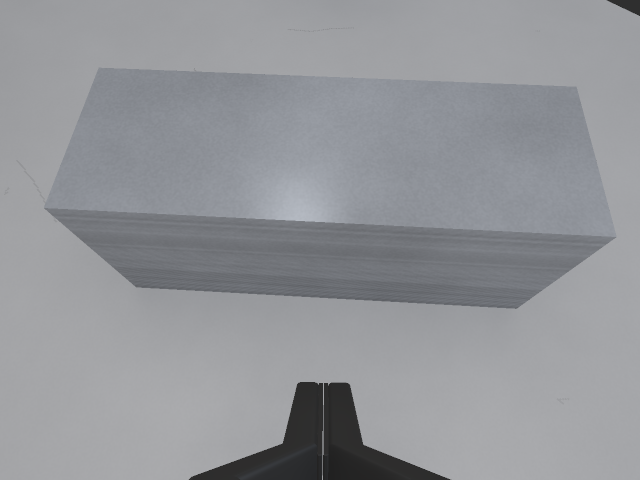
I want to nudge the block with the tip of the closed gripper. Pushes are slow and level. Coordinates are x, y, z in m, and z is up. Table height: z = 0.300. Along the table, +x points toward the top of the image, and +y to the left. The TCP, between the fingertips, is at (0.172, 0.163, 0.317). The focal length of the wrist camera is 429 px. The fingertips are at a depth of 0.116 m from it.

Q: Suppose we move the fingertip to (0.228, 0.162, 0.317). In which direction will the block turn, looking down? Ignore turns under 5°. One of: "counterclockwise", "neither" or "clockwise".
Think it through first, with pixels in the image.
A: The push goes from (323, 408) to (326, 225).
In the image, it goes mostly up.
The center of mass is at (328, 200). Projected to the push's height, it's at (327, 216).
The push's line passes through the center of mass.
Pushing up, through the center of mass, slides it with almost no turn.
Answer: neither
